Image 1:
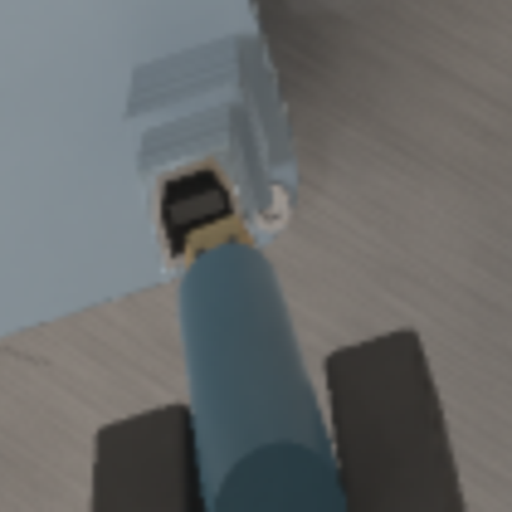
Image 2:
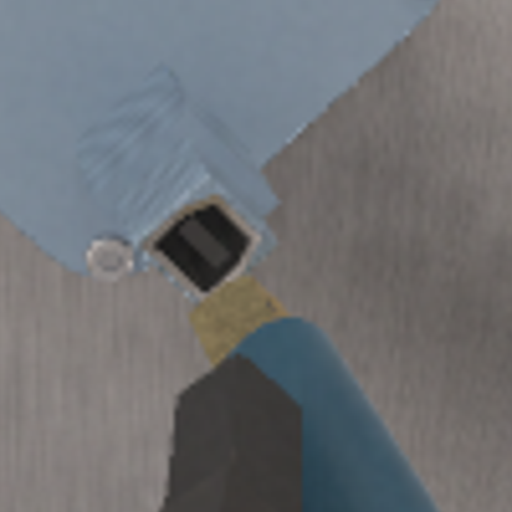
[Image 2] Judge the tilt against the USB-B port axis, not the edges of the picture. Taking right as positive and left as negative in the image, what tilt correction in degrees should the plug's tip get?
3°

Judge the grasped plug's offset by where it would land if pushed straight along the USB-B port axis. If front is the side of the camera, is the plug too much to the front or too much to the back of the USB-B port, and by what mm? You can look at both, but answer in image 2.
Too much to the back, 3 mm.

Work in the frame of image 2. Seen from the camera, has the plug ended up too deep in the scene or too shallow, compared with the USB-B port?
Too deep

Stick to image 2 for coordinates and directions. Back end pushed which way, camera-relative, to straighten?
Toward the camera.

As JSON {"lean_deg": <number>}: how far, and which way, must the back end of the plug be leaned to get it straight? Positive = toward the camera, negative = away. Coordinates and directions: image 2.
{"lean_deg": 6}
